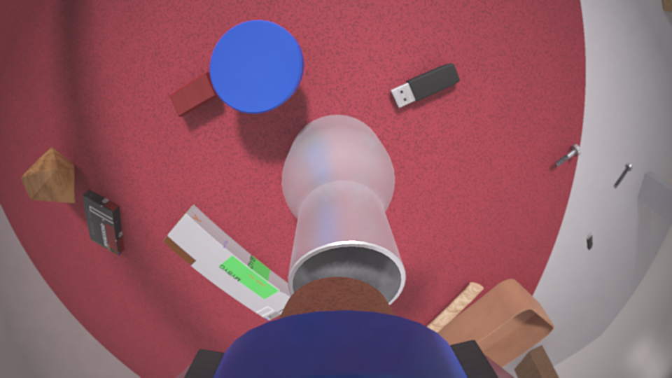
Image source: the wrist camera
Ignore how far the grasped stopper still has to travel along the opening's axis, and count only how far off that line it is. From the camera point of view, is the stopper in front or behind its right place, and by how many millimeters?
In front, 1.0 mm

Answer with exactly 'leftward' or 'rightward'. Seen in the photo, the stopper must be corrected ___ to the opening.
rightward

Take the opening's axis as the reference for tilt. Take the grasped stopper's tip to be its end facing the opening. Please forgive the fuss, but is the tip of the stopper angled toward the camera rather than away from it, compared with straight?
No

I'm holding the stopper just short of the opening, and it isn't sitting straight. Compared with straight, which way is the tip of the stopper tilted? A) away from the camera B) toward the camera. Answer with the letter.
A

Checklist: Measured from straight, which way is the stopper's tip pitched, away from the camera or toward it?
The tip is pitched 17° away from the camera.
